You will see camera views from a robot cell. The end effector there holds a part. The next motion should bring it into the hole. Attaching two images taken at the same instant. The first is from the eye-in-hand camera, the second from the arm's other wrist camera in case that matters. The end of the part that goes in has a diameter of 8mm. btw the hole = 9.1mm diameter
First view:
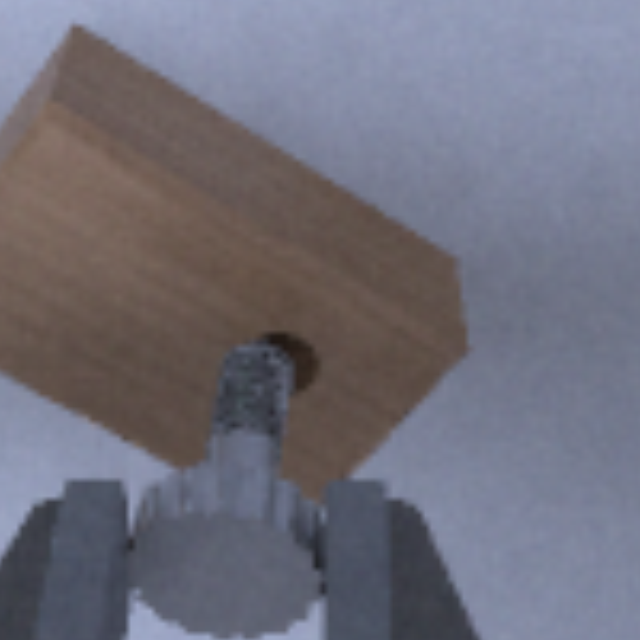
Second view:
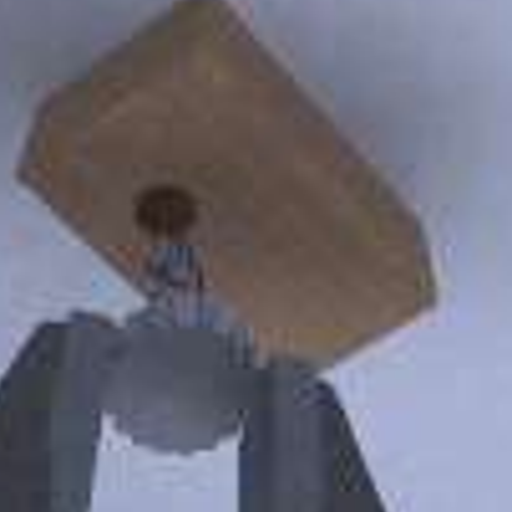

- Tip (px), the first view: [257, 366]
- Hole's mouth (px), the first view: [279, 365]
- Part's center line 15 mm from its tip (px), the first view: [240, 471]
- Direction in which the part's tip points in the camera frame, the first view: [0.08, -0.55, 0.83]
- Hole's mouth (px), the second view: [165, 211]
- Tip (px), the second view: [171, 258]
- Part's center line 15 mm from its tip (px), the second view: [177, 323]
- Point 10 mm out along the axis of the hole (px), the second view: [160, 257]
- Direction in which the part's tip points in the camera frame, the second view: [-0.11, -0.36, 0.93]
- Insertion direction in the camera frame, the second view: [0.00, -0.45, 0.89]
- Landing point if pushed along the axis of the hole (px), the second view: [173, 235]
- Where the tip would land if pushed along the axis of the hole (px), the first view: [259, 339]
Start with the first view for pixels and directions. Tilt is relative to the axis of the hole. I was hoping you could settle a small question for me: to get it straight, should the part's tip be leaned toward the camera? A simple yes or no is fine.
No
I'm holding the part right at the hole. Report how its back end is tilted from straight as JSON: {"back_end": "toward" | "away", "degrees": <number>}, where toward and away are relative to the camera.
{"back_end": "away", "degrees": 7}
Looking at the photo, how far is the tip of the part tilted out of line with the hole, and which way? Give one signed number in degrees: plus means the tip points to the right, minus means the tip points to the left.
4°
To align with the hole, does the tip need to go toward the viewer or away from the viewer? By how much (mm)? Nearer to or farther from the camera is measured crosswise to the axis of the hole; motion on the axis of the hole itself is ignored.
Away, 3.6 mm
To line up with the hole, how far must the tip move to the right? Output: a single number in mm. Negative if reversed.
2.4
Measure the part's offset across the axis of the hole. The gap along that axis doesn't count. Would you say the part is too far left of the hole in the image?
Yes
